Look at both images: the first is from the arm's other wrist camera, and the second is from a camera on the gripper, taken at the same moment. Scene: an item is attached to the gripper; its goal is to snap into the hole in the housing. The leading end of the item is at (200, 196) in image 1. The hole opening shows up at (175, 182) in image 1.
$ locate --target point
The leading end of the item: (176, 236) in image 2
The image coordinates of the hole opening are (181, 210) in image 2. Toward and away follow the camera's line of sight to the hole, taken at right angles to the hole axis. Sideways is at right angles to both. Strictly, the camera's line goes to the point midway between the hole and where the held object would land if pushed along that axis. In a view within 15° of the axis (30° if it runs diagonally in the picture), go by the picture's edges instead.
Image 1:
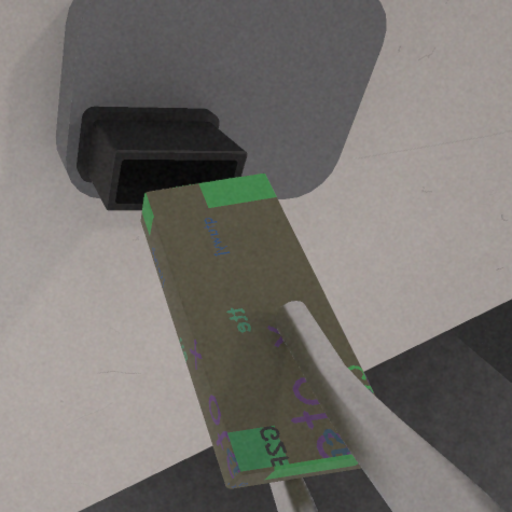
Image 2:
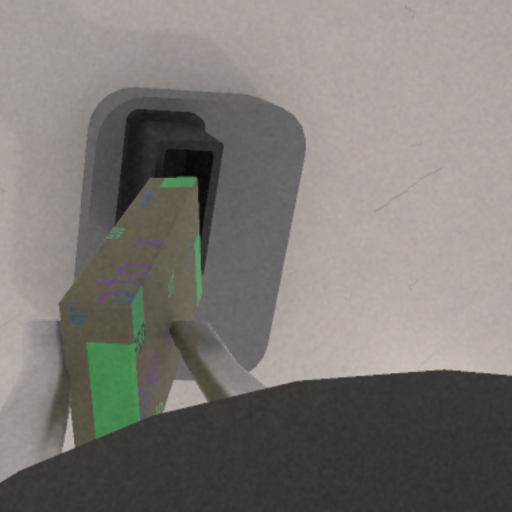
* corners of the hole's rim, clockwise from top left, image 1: (121, 159), (238, 160), (226, 203), (114, 203)
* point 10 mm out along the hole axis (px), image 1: (190, 200)
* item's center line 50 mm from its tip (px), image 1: (281, 396)
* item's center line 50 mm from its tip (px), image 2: (124, 344)
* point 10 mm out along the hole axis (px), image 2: (192, 225)
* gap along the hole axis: 4.5 mm
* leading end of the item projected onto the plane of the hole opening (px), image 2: (171, 230)
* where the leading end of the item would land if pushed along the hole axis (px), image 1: (193, 188)

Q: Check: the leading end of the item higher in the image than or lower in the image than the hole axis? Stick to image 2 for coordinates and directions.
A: lower

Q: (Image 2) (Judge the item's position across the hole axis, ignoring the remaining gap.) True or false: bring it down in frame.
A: False

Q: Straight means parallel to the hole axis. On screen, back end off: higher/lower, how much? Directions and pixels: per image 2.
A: Lower, 2°

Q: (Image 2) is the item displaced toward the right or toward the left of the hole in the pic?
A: toward the left

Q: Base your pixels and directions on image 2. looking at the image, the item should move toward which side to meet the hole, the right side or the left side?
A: the right side

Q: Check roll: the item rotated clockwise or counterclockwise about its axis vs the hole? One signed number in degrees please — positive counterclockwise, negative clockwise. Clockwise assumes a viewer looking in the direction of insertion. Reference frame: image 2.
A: 10

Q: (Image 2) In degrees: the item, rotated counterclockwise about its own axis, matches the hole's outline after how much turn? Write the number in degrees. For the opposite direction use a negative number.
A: -10

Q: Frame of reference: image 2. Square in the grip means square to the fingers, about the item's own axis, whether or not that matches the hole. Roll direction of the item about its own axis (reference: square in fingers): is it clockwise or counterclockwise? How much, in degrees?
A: counterclockwise, 8°

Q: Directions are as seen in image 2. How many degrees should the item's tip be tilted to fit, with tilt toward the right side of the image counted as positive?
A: -23°
